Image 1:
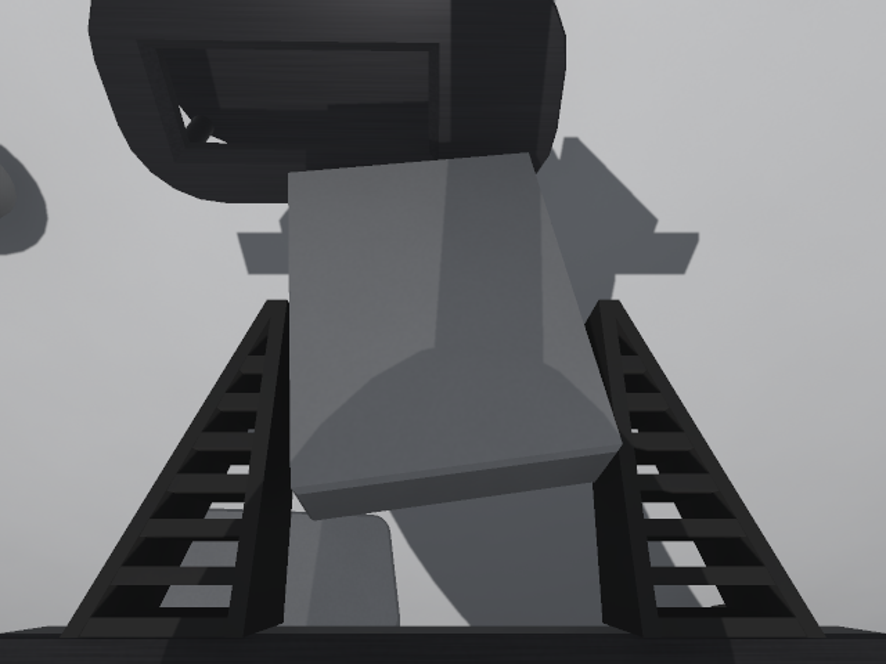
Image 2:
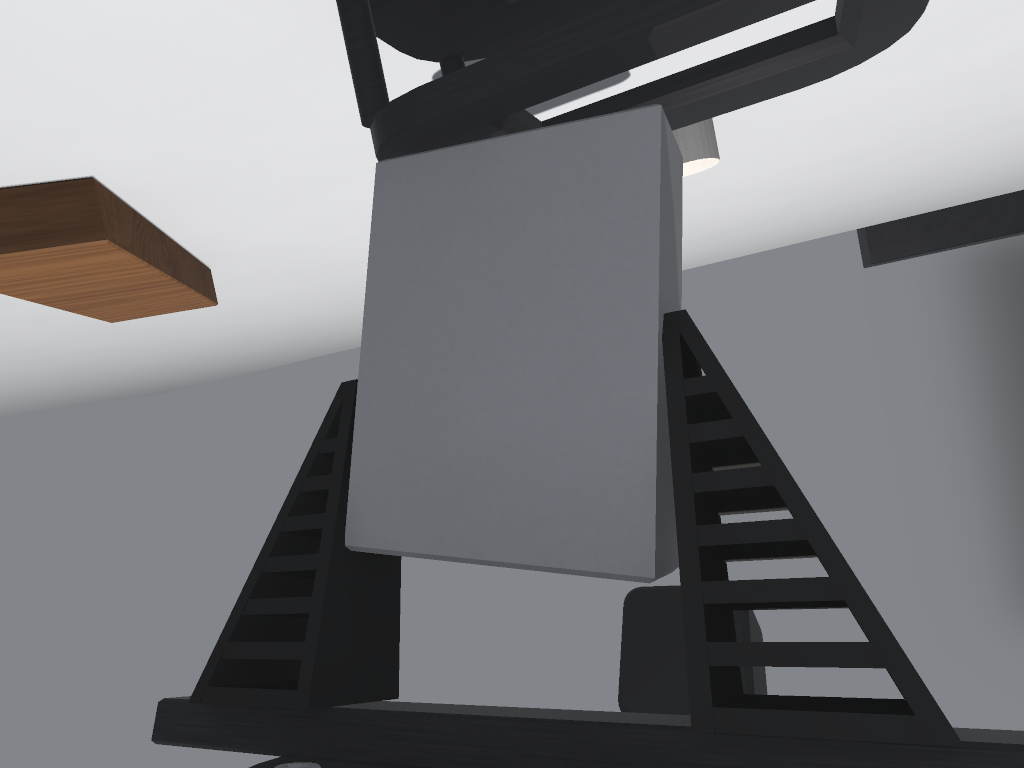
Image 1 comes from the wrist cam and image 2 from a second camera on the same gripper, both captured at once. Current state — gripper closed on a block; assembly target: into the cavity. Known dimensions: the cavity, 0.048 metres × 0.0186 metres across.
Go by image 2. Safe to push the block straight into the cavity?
Not yet. Swing the block's rear end 11° right and 14° away from the camera, pivoting on its leading end. Shift the block 23.0 mm right and 7.9 mm away from the camera. Then push it straight in.
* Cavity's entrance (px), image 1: (298, 107)
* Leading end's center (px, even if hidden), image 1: (411, 188)
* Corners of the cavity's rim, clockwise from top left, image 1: (151, 51), (428, 55), (428, 155), (181, 153)
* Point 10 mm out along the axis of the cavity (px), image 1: (287, 129)
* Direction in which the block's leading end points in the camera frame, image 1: [-0.14, -0.84, 0.53]
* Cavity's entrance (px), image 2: (670, 85)
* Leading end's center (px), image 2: (524, 155)
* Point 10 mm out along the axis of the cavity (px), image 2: (682, 150)
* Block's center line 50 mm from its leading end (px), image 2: (508, 498)
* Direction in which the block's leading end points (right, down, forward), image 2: [0.05, -0.99, 0.15]
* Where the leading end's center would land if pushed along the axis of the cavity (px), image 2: (515, 109)
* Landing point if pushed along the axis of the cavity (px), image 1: (412, 171)

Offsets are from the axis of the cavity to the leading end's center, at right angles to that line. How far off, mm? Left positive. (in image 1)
-23.6 mm

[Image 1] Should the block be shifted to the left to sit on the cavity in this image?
Yes
